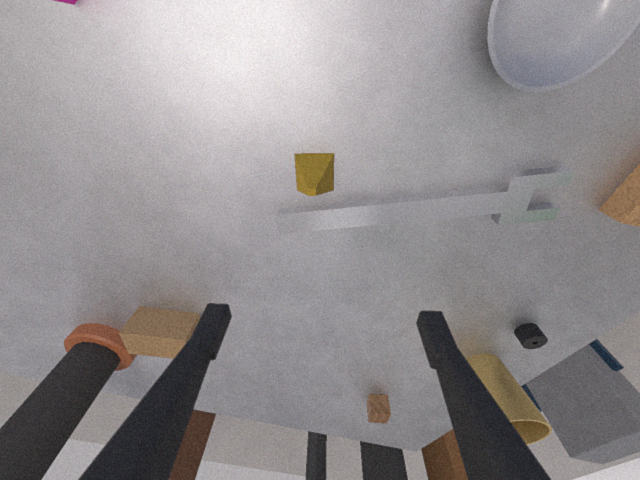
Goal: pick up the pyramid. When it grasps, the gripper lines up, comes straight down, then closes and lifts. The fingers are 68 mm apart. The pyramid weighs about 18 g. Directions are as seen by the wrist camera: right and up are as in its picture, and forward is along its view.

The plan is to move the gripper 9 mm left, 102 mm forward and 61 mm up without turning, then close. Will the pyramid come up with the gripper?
No.

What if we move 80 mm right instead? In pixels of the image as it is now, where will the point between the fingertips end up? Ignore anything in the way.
(542, 313)

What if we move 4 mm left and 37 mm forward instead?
(315, 293)
